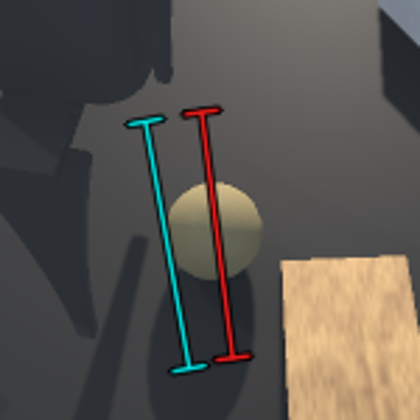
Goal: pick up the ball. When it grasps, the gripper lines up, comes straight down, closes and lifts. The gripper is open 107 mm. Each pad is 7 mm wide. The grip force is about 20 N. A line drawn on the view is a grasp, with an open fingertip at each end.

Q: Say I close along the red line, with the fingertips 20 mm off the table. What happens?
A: It's held firmly, and lifts cleanly.
